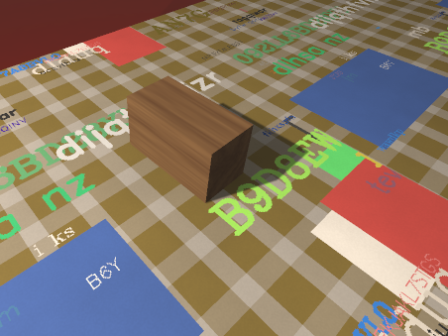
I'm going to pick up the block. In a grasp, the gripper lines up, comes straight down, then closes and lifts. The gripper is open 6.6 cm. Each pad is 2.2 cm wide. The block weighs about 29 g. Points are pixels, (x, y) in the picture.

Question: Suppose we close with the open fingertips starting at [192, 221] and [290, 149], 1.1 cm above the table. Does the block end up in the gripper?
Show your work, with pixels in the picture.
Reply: Way in: clear.
The fingers overlap it by 2.0 cm from their tips.
They only catch its edge, so the first finger pushes it aside.
Answer: No.
